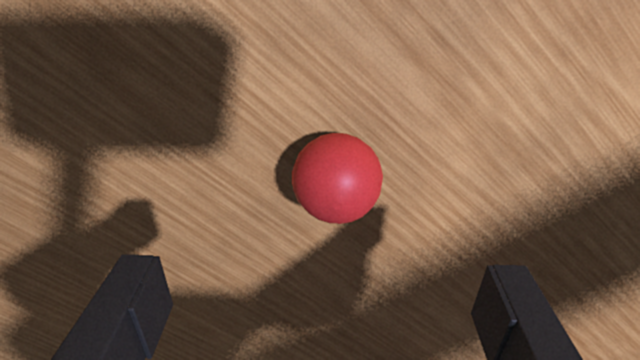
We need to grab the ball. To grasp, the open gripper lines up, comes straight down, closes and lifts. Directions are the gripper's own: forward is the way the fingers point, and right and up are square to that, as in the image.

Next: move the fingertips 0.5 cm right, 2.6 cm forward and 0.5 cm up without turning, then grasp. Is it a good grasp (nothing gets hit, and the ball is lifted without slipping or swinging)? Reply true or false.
false
